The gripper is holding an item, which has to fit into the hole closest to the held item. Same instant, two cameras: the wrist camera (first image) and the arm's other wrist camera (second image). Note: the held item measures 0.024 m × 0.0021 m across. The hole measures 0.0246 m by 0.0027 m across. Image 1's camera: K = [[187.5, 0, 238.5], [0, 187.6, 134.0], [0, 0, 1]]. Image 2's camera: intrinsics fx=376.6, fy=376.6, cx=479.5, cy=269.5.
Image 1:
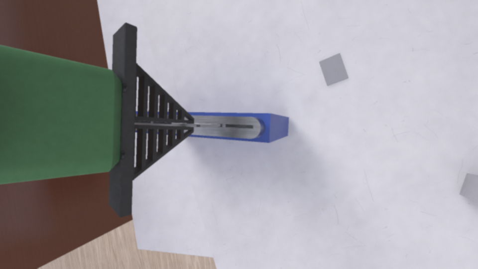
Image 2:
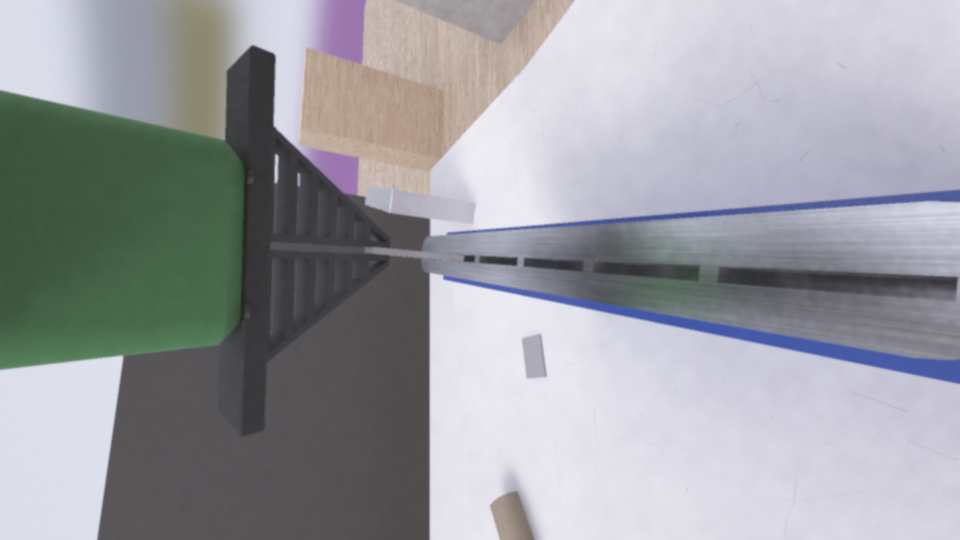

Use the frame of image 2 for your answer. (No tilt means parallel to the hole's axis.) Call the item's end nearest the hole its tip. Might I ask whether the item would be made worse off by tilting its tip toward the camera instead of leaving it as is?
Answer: Yes

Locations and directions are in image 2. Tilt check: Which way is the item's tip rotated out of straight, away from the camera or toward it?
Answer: The tip is rotated 4° toward the camera.
